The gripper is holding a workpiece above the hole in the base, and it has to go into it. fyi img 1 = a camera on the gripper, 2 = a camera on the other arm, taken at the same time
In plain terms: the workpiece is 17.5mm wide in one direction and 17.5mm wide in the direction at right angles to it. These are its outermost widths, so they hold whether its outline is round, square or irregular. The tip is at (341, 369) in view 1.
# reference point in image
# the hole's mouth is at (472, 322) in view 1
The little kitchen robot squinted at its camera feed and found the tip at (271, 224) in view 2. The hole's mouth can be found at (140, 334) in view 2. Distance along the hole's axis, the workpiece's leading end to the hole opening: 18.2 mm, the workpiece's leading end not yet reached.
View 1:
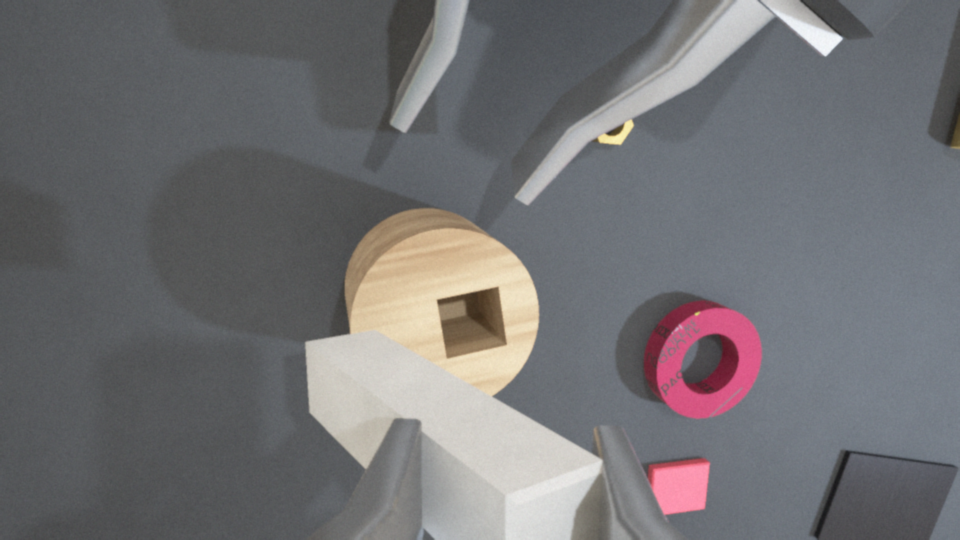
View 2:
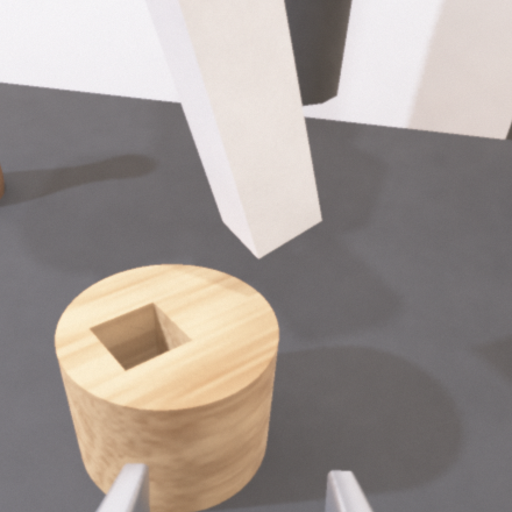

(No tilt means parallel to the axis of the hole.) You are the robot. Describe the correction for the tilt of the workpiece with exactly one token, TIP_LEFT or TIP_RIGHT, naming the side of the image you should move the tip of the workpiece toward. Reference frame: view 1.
TIP_RIGHT
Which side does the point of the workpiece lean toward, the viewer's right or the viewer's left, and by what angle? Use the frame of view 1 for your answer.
The viewer's left, 19°
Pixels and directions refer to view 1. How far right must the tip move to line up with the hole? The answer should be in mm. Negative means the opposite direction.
36
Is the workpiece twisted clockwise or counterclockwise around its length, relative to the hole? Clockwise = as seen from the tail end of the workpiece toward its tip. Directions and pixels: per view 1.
clockwise
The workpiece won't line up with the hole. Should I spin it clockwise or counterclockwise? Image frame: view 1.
Spin it 9° counterclockwise.
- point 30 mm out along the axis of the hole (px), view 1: (500, 360)
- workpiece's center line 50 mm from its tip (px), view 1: (445, 448)
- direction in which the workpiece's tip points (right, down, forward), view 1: [-0.56, -0.18, 0.81]
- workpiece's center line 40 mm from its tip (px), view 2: (229, 64)
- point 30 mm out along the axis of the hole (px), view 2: (128, 221)
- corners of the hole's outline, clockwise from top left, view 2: (88, 328), (153, 302), (192, 340), (125, 371)
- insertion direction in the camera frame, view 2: [-0.02, 0.74, 0.67]
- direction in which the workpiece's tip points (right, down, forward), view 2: [0.27, 0.57, 0.77]
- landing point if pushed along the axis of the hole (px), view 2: (266, 286)
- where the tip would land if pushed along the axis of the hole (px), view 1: (338, 344)
